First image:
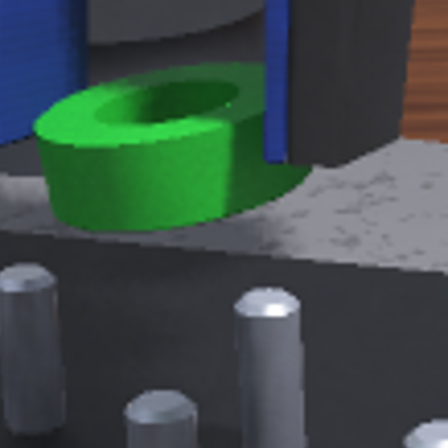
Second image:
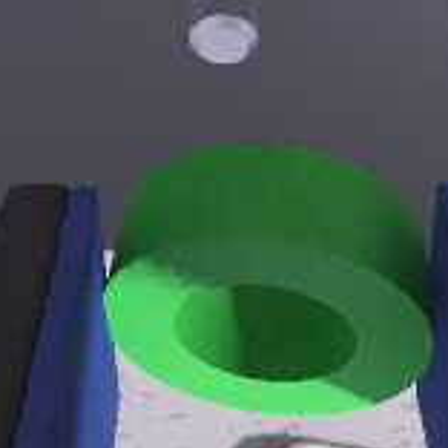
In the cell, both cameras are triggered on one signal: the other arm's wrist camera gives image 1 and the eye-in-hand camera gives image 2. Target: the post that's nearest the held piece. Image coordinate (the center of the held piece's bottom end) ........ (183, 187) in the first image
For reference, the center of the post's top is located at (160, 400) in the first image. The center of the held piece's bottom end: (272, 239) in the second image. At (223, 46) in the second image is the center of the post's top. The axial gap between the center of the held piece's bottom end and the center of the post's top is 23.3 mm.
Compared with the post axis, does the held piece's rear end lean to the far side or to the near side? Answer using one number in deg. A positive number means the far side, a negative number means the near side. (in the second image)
1

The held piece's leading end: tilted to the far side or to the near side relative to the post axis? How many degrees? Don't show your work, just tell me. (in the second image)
near side, 1 degree

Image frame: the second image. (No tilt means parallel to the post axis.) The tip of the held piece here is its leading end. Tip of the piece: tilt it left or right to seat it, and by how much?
Left by 7°
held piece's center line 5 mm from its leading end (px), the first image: (173, 139)
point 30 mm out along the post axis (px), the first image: (140, 117)
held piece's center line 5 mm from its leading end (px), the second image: (267, 292)
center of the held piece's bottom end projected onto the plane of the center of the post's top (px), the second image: (262, 49)
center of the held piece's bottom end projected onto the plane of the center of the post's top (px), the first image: (197, 405)

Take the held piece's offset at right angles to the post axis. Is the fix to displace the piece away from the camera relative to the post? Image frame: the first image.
Yes

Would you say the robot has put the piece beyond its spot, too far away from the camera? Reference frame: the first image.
No

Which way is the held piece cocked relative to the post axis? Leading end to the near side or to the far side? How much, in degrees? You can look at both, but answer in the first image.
near side, 2 degrees
